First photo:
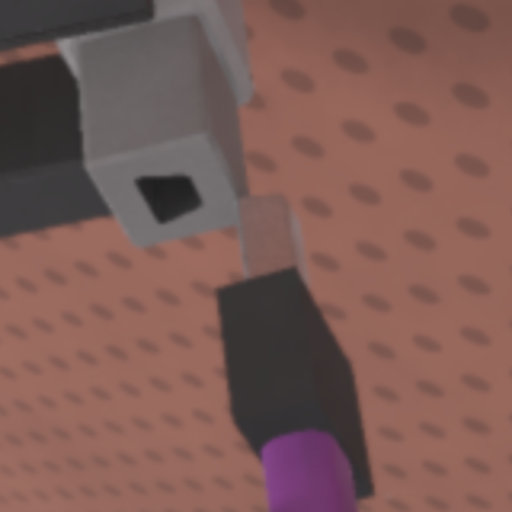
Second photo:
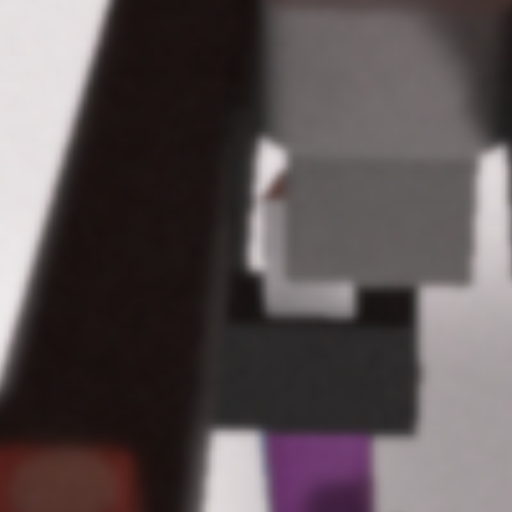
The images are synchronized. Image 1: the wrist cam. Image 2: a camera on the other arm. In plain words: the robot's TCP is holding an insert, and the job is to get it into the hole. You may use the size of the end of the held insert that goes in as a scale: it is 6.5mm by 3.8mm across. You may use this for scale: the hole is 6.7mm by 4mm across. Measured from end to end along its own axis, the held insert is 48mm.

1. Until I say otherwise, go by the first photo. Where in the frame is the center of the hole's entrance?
(171, 196)
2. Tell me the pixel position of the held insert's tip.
(268, 214)
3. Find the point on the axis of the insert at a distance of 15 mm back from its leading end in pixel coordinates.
(294, 383)
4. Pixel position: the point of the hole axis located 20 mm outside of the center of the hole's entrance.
(197, 437)
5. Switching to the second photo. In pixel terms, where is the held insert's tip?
(307, 184)
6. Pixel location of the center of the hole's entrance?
(378, 241)
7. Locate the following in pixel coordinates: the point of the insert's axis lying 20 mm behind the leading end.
(317, 394)
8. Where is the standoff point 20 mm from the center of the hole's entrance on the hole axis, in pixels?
(371, 457)
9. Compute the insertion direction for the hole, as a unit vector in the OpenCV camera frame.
[0.03, -0.82, -0.57]
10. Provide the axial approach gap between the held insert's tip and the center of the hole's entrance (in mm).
0.2
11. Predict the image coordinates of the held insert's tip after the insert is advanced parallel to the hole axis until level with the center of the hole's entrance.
(307, 181)
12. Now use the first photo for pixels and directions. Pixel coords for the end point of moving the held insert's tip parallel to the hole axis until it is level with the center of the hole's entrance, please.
(268, 211)
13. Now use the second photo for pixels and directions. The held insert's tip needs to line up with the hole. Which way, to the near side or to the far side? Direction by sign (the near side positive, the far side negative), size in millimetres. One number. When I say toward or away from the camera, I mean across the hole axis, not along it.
6.3
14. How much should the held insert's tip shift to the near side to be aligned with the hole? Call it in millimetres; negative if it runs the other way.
6.3
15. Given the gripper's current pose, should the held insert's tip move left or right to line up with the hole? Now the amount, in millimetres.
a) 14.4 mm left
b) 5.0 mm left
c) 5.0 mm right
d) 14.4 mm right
c
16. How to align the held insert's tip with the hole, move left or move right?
right
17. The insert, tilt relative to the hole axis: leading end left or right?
left
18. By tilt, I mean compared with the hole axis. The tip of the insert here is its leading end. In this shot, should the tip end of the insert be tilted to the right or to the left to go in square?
It should be tilted to the right.
